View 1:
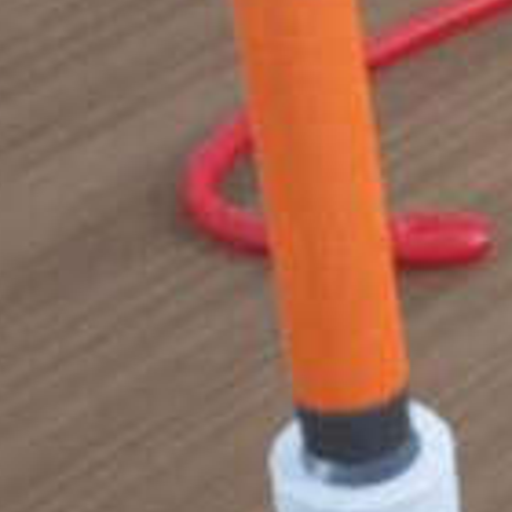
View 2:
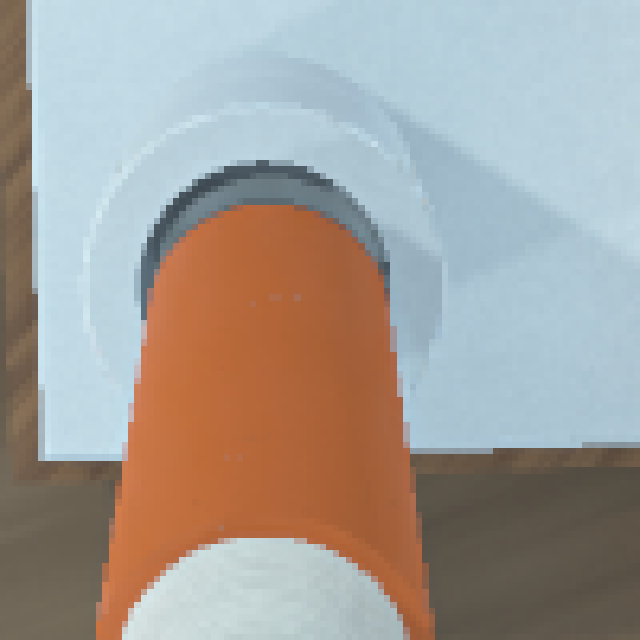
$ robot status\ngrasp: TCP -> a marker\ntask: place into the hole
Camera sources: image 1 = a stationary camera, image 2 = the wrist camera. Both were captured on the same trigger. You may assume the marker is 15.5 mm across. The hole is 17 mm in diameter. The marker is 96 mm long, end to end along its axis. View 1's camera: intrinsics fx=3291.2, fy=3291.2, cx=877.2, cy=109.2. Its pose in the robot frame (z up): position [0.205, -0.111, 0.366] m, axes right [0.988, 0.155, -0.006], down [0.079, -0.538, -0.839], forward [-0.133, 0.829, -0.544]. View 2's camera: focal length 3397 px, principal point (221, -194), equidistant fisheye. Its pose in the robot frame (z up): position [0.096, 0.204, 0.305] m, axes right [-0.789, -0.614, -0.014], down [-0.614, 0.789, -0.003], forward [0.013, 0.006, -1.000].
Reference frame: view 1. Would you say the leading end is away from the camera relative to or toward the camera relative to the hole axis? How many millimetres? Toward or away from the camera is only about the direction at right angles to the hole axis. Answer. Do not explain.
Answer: 0 mm
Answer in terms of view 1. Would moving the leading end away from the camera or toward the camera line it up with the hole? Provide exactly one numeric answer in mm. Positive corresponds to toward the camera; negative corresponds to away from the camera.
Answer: 0
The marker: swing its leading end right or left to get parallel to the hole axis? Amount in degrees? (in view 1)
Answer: 1 degree left
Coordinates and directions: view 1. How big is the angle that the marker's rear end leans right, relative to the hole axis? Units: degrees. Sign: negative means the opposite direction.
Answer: -1
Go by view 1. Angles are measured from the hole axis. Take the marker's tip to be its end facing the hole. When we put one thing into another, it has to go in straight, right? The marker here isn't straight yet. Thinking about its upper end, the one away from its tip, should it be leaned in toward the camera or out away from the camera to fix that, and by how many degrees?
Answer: In toward the camera, 5 degrees.
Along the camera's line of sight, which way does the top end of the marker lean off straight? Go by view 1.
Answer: Away from the camera
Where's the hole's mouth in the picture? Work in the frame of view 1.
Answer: (361, 449)
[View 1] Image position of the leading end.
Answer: (358, 438)
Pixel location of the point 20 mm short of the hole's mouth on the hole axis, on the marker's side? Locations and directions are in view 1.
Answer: (347, 333)
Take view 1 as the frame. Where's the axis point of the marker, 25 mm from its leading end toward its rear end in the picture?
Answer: (335, 282)
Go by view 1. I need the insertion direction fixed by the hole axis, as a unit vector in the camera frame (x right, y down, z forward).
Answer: [0.01, 0.84, 0.54]
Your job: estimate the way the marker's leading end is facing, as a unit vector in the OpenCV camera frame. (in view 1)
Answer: [0.05, 0.88, 0.47]
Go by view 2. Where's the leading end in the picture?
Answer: (269, 286)
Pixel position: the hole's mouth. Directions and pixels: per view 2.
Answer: (264, 287)
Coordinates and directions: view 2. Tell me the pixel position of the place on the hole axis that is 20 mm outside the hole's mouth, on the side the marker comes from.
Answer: (264, 331)
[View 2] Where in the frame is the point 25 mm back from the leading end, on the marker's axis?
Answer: (268, 383)
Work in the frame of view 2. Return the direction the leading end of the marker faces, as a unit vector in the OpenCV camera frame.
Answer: [0.02, -0.09, 1.00]
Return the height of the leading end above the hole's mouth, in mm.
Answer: 2
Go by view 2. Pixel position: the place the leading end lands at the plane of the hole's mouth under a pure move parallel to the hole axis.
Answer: (269, 281)
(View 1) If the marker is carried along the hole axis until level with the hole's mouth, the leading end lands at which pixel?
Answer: (359, 451)
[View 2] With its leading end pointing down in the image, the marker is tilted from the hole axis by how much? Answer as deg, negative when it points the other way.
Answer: -5
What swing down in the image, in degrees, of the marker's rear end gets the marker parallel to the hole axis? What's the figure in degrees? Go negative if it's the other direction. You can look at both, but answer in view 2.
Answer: -5
